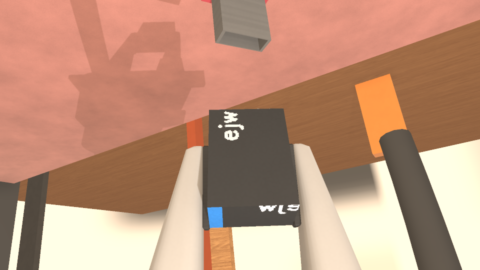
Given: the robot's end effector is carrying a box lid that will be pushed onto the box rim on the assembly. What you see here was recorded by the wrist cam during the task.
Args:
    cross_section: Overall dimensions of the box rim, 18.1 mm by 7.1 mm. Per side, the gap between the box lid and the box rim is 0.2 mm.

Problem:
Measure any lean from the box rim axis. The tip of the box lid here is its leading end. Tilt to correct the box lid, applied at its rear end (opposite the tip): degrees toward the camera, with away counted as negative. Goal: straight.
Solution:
-17°
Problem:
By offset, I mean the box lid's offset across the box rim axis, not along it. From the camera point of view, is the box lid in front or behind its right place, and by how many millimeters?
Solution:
Behind, 4.4 mm
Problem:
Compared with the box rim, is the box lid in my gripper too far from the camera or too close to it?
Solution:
It's too far from the camera.
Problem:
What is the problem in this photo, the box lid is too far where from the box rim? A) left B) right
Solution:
A
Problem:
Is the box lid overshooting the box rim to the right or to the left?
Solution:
left
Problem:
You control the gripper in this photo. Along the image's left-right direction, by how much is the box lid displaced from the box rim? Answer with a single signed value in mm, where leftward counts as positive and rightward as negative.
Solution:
+2.5 mm
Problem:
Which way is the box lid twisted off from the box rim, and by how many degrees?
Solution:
Counterclockwise, 23°
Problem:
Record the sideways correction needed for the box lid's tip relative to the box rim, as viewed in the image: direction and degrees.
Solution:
Left, 2°
